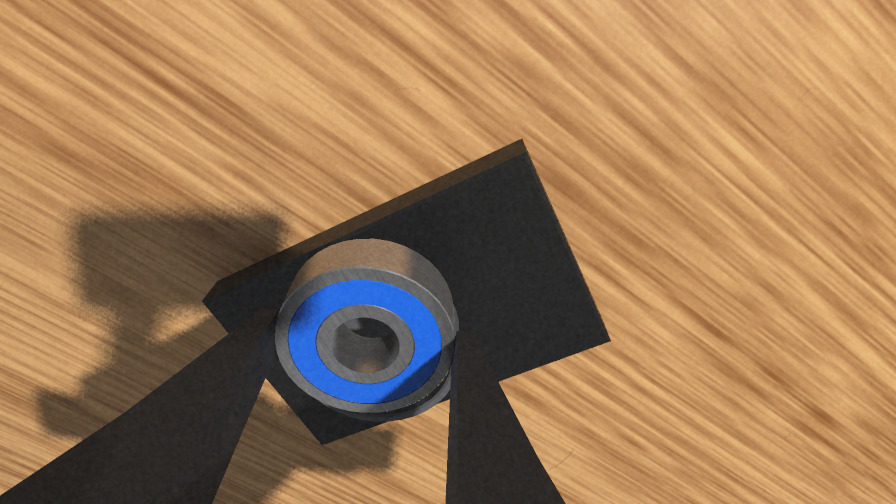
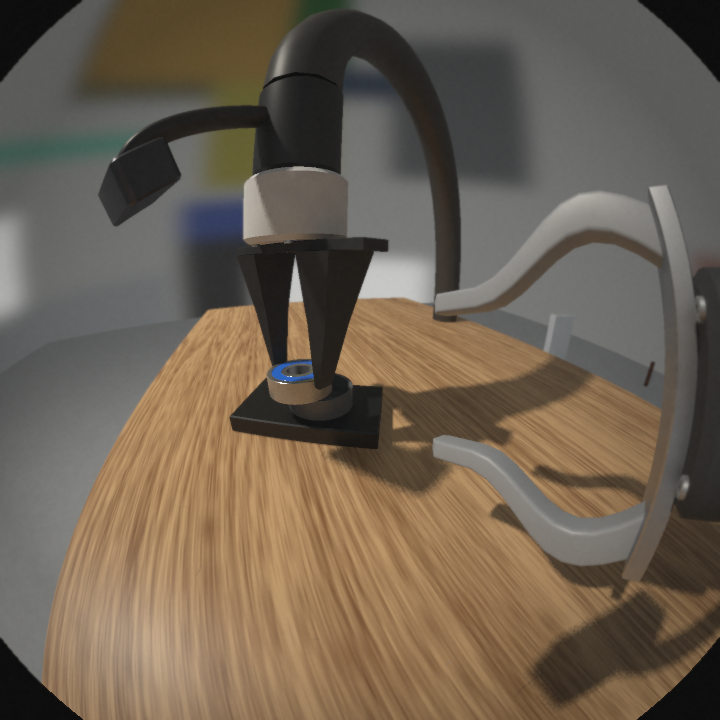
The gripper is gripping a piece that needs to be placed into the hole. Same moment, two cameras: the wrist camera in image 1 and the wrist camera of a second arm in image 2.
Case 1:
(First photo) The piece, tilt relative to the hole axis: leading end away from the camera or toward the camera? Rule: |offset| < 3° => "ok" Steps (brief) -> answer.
If it were straight, the piece would be seen about 35° from end-on
It's seen about 34° from end-on
Its rear end leans 35 - 34 = 1° toward the camera, so its leading end points away from the camera
Answer: ok
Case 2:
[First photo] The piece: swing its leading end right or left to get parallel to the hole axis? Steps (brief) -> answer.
Leading end at [371, 312]
10 mm back along its center line: [367, 335]
If it were straight, that would be at [365, 335]
The difference has a component of 1.7 px right
At about 4.16 px/mm, that's 1.7 / 4.16 = 0.4 mm
Its rear end leans asin(0.4 / 10) = 2° that way, so its leading end points left
Answer: right
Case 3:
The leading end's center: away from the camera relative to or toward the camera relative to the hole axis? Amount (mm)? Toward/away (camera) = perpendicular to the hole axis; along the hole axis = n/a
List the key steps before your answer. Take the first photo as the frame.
The first photo: leading end at [371, 312], hole at [374, 359]
The second photo: leading end at [300, 389], hole at [320, 384]
Let g be the gap along the axis, d the offset away from the first photo's camera, and s the offset to the right in the first photo
s ≈ -3.8 mm
In the first photo it looks -11.5 mm out along the axis: 0.64 g + 0.77 d + 0.01 s = -11.5
In the second photo it looks -13.0 mm across the axis (right is positive): 0.83 d - 0.56 s = -13.0
Solving: g = 4.0 mm, d = -18.2 mm
Answer: toward, 18.2 mm
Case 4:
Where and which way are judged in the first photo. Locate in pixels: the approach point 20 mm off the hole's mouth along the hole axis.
[363, 411]
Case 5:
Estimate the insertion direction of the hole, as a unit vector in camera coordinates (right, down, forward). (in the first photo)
[0.02, -0.47, 0.88]
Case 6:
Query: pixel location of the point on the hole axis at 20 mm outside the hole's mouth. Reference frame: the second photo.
[319, 359]
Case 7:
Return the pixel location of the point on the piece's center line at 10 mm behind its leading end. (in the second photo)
[299, 375]
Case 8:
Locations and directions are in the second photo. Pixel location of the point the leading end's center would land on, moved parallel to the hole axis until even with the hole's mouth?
[301, 394]
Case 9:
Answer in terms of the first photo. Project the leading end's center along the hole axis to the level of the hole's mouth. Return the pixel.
[373, 303]
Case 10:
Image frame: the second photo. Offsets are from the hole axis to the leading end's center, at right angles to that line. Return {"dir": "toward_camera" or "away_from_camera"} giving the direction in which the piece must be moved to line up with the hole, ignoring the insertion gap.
{"dir": "away_from_camera"}
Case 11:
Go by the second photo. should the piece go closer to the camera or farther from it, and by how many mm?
farther from the camera, 12.9 mm
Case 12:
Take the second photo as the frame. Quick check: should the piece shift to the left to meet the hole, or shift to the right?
It should shift to the right.
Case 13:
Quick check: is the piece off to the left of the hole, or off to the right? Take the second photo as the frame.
It's off to the left.
